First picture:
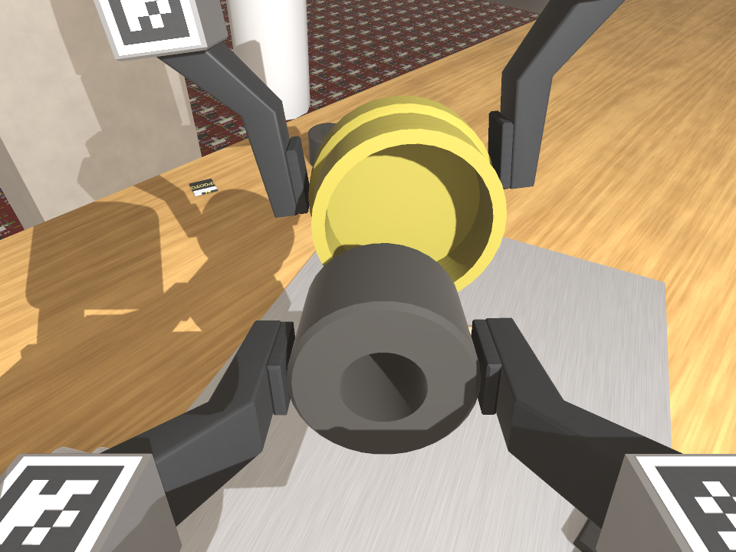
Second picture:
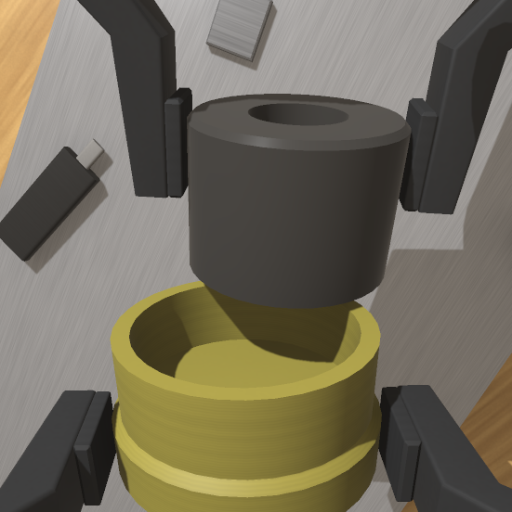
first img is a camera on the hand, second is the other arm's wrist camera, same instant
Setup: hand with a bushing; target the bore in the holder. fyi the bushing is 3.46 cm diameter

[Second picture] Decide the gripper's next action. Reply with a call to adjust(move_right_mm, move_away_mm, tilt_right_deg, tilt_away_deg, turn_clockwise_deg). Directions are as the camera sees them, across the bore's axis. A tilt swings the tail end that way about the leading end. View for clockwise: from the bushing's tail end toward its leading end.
adjust(-6.8, -19.1, -3, 5, 0)
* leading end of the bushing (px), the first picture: (382, 314)
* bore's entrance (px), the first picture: (409, 227)
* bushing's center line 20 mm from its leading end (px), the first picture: (383, 371)
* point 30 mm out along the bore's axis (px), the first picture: (431, 313)
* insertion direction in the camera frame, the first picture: [-0.03, -0.53, 0.84]
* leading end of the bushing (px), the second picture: (286, 260)
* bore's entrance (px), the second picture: (244, 325)
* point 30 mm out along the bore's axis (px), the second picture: (241, 117)
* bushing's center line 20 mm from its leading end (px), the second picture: (295, 145)
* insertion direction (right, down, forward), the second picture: [0.02, 0.88, 0.47]
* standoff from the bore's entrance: 3.6 mm
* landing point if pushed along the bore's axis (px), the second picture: (285, 278)
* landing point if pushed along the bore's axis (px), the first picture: (381, 305)
